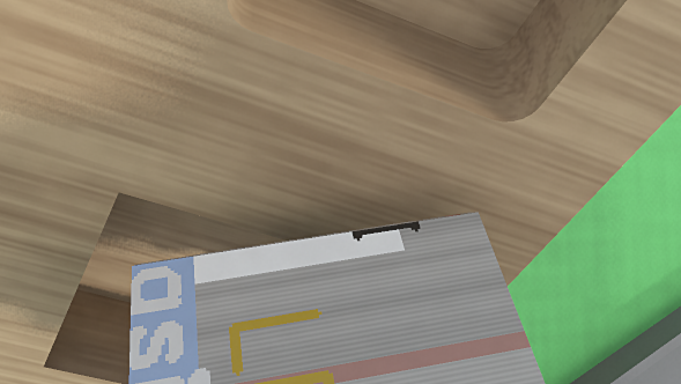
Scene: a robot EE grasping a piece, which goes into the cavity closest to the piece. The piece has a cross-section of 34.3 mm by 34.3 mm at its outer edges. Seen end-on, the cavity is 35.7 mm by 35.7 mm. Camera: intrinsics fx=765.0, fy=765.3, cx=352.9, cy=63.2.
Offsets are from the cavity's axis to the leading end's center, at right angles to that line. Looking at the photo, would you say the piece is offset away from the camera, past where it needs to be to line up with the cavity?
No
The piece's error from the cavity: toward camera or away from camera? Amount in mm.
Toward camera, 8.4 mm.
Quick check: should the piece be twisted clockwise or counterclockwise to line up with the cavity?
clockwise
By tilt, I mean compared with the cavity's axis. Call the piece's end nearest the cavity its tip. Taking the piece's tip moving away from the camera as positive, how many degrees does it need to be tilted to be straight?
3°
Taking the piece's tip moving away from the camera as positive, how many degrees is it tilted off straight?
-3°
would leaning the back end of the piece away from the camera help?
no
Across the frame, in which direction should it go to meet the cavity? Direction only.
left
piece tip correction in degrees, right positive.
10
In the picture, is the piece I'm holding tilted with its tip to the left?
Yes
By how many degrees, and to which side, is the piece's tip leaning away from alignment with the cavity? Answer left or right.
10 degrees, left
